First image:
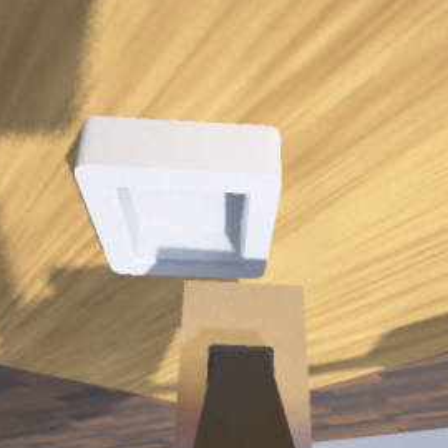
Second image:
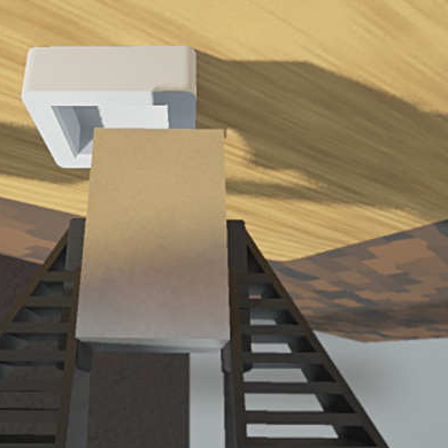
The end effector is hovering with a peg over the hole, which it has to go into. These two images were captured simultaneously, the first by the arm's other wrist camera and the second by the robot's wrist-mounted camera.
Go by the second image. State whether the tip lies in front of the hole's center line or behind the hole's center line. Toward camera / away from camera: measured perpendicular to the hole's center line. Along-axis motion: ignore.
in front
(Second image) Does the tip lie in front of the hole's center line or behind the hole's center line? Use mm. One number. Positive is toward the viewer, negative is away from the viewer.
15.5
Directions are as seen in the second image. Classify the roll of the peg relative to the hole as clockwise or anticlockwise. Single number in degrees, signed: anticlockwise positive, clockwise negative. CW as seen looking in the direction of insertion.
-1
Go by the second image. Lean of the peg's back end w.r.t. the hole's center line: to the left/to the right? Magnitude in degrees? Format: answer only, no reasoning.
0 deg
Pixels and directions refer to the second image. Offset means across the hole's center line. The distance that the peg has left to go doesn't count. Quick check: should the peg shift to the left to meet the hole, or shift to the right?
It should shift to the left.
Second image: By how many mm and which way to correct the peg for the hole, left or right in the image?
11.0 mm left
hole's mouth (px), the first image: (184, 232)
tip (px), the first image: (240, 309)
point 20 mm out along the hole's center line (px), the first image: (179, 306)
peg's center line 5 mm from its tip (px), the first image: (240, 327)
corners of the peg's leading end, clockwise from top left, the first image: (184, 280), (303, 285), (284, 332), (188, 328)
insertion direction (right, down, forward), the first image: [0.01, -0.92, 0.40]
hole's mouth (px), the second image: (117, 135)
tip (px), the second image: (160, 157)
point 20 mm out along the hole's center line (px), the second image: (113, 203)
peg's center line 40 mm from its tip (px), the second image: (155, 333)
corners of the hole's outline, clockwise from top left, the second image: (55, 107), (166, 107), (170, 157), (77, 157)
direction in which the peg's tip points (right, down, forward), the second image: [0.02, -0.92, 0.40]
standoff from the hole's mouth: 14.0 mm
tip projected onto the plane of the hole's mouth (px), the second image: (161, 106)
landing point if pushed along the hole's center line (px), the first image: (240, 262)
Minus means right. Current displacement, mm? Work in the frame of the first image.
-14.5 mm
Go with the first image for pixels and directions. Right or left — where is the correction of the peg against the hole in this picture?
Left
